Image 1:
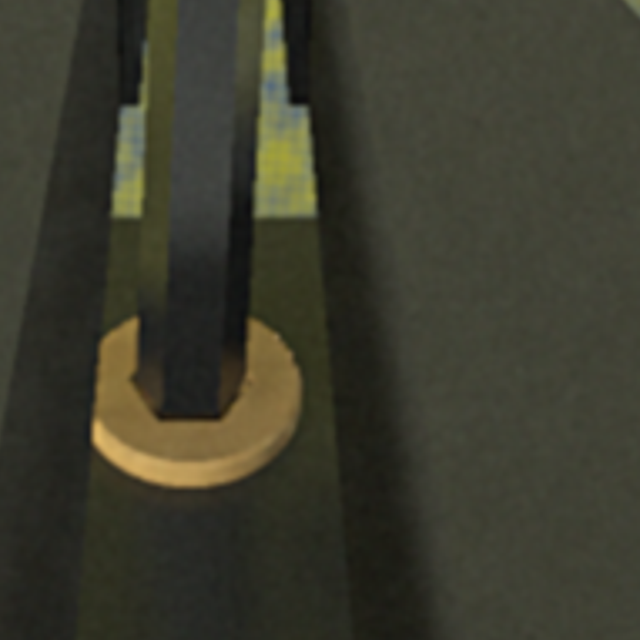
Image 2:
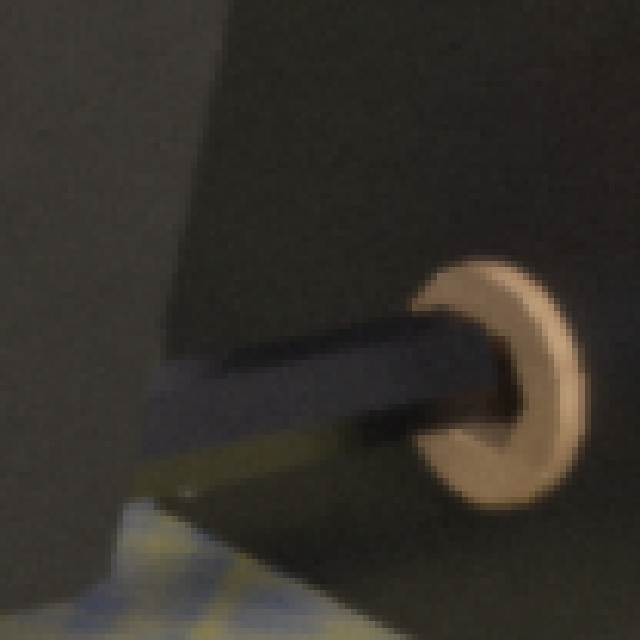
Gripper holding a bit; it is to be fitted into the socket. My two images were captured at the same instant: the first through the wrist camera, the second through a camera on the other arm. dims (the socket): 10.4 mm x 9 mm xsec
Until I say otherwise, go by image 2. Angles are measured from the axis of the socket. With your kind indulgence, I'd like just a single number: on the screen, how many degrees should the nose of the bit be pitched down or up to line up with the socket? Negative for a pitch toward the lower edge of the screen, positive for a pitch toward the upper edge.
-2°

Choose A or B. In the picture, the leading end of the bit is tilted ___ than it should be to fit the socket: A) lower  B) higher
B

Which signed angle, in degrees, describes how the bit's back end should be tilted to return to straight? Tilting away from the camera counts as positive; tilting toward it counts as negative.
-4°

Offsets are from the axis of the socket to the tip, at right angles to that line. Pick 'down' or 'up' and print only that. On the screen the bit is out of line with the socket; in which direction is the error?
up

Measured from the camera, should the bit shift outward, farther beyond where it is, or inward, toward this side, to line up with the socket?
Outward

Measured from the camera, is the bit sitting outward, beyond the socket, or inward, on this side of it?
Inward

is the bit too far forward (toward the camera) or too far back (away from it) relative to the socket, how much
too far forward, 0.9 mm
